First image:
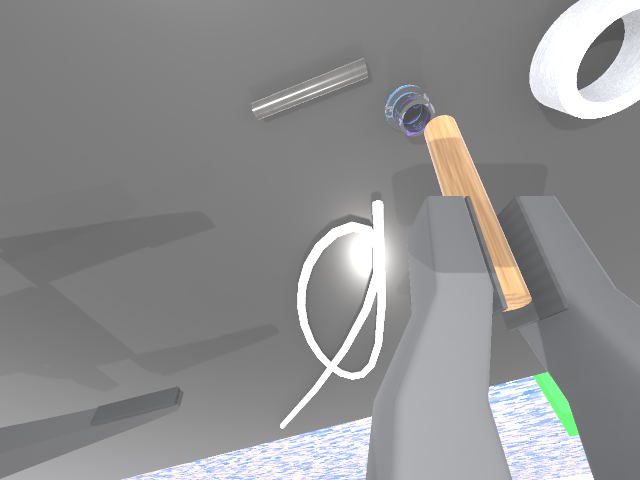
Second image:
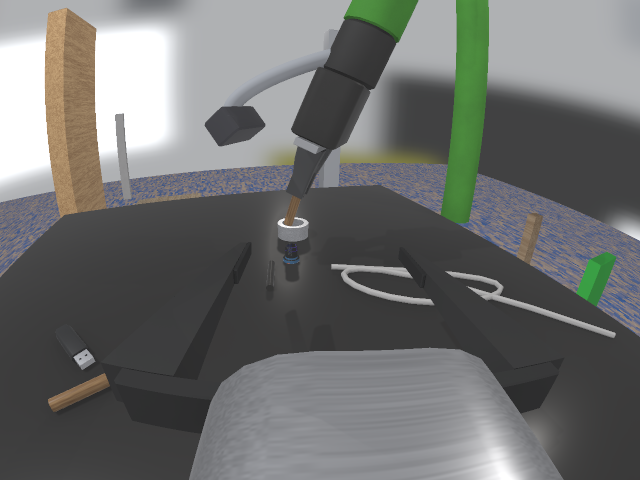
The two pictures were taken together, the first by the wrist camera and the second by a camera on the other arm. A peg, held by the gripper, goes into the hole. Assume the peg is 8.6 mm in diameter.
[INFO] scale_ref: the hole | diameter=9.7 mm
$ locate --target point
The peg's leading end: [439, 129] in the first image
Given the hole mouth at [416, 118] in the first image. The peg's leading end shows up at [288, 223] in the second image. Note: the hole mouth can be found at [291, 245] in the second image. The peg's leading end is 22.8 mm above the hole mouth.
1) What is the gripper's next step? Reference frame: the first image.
Swing the peg's tail end 17.6 degrees toward the top of the picture, pivoting on its tip. Move the peg 2.9 mm toward the bottom of the picture. Then guide it straight in.
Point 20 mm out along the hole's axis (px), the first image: [435, 136]
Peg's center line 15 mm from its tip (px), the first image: [452, 164]
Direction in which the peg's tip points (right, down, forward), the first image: [0.02, -0.82, 0.57]
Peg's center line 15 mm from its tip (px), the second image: [292, 210]
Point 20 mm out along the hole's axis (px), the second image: [291, 226]
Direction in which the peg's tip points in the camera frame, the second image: [-0.32, 0.82, 0.47]
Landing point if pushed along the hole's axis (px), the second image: [288, 245]
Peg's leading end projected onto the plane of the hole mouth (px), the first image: [417, 109]

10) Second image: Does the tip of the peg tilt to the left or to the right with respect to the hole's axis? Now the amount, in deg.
16.2 degrees left

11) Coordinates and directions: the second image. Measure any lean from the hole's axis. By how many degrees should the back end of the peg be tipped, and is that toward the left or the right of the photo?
16.2°, toward the left.
